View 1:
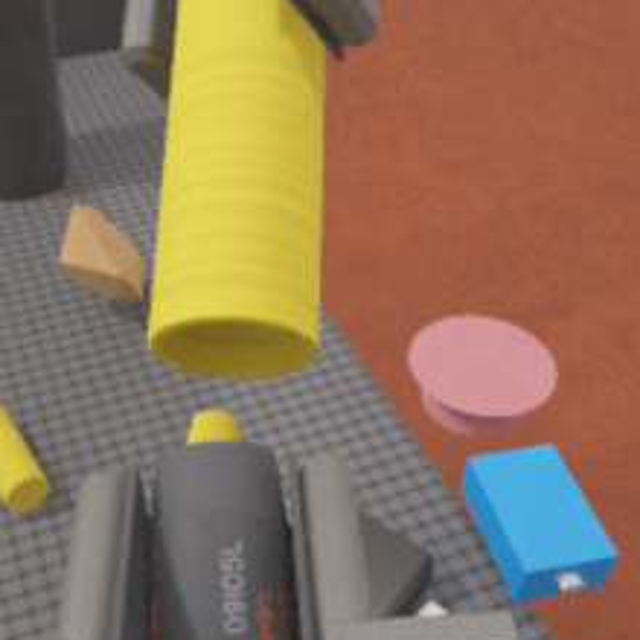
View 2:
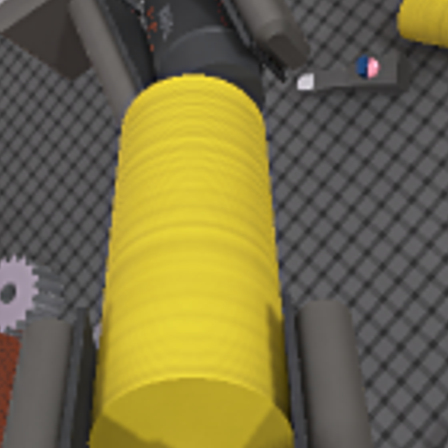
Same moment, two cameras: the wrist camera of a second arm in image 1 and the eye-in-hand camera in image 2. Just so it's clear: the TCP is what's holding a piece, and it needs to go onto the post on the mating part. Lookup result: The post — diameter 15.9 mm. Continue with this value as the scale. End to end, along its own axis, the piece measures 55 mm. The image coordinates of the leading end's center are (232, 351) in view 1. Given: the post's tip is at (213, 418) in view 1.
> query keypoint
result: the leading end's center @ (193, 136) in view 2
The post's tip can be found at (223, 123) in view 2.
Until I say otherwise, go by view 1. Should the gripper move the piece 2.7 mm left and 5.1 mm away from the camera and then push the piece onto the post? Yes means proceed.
No. Swing the piece's rear end 6° left and 4° away from the camera, pivoting on its leading end. Then make that move, and push it straight on.
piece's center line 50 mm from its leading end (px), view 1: (252, 15)
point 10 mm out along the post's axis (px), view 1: (210, 344)
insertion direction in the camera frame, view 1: [0.05, 0.90, -0.43]
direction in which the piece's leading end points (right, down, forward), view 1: [-0.05, 0.93, -0.37]
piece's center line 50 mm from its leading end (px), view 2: (191, 410)
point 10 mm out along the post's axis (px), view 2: (234, 162)
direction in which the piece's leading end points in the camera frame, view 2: [-0.02, -0.60, 0.80]
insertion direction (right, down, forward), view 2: [-0.15, -0.59, 0.79]
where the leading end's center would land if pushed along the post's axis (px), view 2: (188, 112)
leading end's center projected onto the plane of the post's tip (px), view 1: (235, 401)
